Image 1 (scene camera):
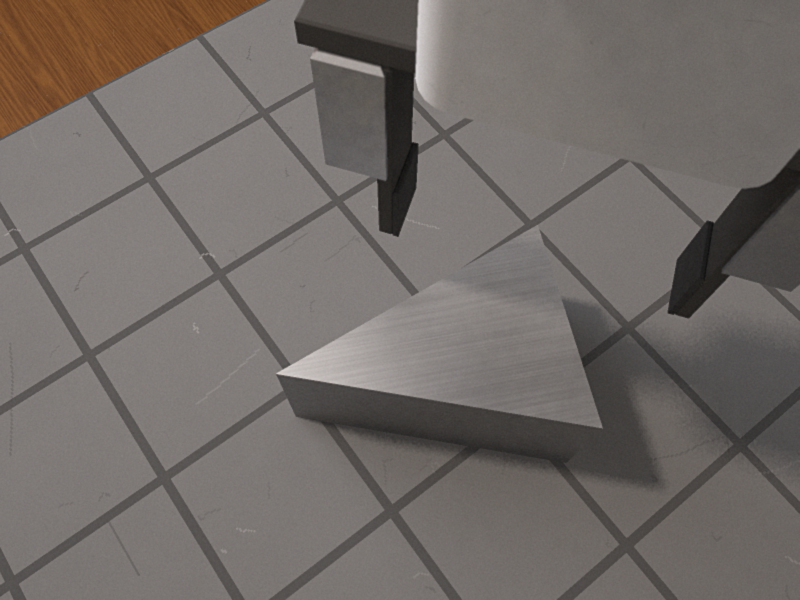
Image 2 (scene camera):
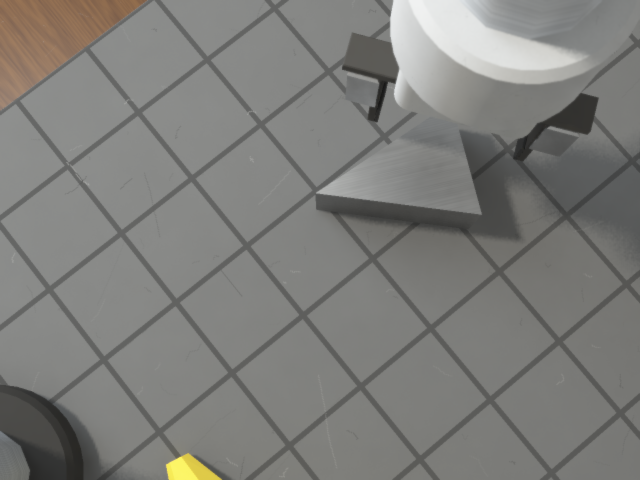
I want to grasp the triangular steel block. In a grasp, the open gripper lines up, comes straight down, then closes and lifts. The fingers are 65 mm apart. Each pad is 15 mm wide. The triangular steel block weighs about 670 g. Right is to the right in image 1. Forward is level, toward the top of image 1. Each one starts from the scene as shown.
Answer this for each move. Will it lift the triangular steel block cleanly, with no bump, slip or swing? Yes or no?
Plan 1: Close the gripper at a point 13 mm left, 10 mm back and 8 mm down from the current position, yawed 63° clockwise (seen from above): No
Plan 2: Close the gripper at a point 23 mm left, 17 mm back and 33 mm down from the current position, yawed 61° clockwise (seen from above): Yes
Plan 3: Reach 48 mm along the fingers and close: No
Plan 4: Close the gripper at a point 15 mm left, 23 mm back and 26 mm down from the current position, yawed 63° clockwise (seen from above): Yes
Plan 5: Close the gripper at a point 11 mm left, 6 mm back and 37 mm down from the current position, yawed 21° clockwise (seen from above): No
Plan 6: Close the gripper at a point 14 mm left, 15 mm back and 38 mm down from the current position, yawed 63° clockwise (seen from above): Yes
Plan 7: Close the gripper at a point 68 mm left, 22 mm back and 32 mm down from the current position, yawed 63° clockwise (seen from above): No
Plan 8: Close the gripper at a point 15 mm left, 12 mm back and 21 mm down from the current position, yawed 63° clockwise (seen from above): Yes
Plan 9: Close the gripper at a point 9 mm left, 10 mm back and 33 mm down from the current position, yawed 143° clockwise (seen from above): No
